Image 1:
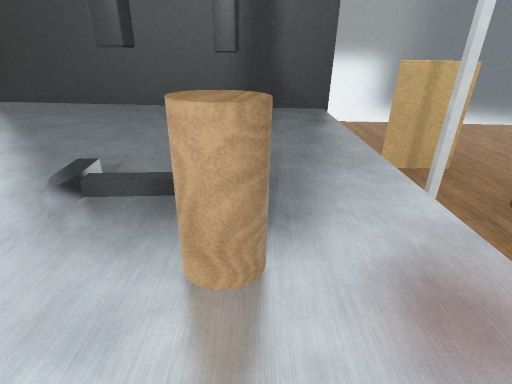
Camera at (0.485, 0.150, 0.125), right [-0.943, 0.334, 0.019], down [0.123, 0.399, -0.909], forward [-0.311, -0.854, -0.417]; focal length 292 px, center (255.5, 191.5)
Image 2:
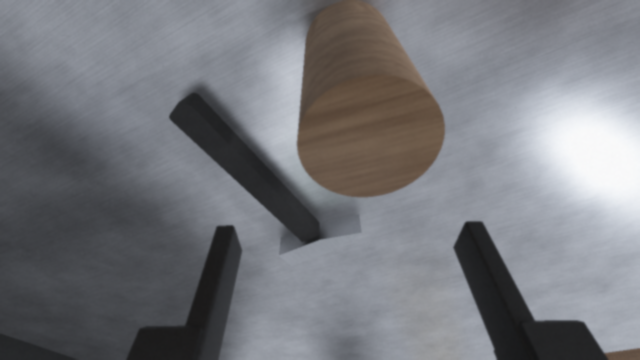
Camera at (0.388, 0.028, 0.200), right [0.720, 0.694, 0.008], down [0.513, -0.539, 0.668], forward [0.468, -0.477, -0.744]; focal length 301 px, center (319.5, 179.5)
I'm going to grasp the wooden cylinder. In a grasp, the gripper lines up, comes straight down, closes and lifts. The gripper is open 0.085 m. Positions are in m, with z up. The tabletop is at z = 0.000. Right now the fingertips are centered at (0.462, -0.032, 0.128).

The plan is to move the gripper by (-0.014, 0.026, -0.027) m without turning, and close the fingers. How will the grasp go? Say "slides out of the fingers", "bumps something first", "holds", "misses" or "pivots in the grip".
holds
